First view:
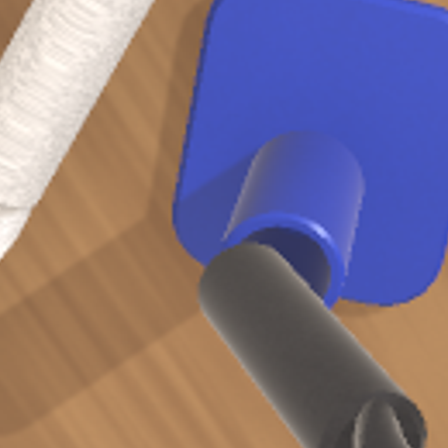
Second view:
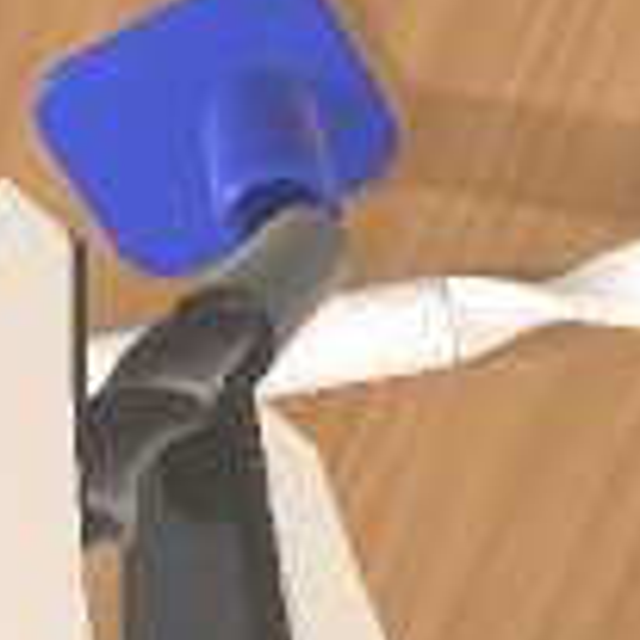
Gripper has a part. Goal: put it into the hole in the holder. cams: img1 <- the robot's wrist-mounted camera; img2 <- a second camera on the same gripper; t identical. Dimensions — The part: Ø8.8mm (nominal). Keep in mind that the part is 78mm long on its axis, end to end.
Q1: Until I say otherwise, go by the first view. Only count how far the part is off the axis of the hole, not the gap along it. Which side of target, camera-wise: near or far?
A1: Far.

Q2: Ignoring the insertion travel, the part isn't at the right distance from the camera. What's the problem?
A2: It's too far from the camera.

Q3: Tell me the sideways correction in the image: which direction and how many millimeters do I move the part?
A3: Right, 3.0 mm

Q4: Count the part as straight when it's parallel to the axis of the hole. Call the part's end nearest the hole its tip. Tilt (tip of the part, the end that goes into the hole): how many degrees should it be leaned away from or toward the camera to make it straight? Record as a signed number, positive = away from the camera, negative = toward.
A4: -10°

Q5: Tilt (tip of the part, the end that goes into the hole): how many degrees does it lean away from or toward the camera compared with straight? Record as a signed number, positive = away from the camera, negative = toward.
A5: 10°

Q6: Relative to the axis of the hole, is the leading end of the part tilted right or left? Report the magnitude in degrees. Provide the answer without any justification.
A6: 23° left

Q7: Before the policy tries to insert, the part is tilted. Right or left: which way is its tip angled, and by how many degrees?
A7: Left, 23 degrees
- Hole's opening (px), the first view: (280, 273)
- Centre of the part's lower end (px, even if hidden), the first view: (242, 284)
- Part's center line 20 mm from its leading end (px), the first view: (312, 370)
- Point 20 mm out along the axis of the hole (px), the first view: (250, 373)
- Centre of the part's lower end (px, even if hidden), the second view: (308, 250)
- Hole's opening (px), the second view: (280, 222)
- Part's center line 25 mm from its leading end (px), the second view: (247, 312)
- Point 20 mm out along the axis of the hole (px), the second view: (302, 335)
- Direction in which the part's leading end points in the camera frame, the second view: [0.30, -0.09, 0.95]
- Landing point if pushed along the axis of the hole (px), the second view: (306, 241)
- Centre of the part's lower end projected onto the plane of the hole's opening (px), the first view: (244, 277)
